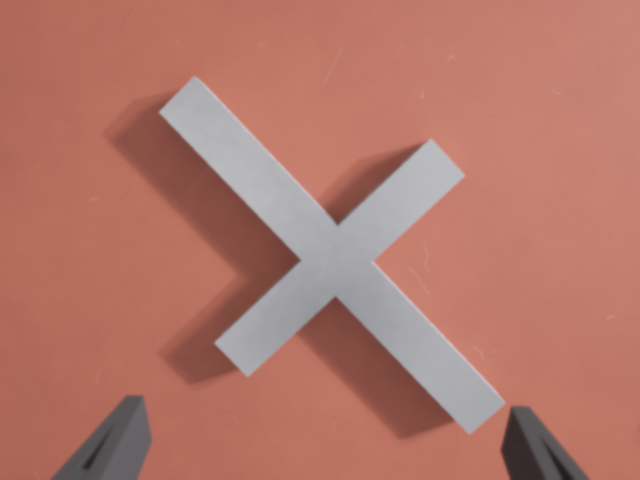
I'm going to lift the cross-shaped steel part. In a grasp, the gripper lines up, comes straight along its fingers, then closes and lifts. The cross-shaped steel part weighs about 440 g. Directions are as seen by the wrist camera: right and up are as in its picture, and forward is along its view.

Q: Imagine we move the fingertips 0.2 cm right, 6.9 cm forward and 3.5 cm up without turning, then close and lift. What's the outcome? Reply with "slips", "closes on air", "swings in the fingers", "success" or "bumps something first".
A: slips
